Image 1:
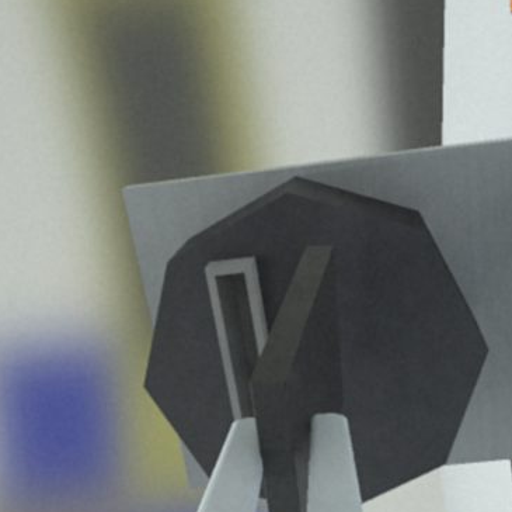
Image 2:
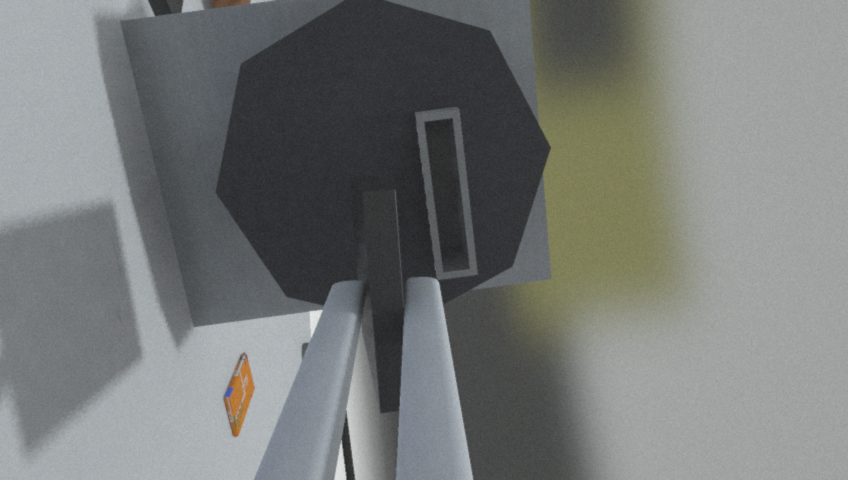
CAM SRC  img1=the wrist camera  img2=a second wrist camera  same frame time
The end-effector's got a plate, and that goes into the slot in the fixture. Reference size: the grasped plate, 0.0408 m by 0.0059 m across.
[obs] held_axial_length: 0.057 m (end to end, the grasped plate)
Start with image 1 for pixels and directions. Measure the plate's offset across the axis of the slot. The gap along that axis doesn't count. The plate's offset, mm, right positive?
18 mm
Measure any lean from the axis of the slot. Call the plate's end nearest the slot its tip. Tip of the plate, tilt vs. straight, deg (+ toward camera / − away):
10°
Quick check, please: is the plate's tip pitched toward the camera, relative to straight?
Yes
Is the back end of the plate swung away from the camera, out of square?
Yes
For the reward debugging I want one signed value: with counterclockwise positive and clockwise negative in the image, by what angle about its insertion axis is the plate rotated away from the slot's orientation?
-4°
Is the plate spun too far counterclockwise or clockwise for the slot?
Clockwise
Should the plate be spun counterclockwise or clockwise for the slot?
Counterclockwise
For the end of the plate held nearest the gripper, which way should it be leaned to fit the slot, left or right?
right
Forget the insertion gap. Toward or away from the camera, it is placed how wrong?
Too much toward the camera
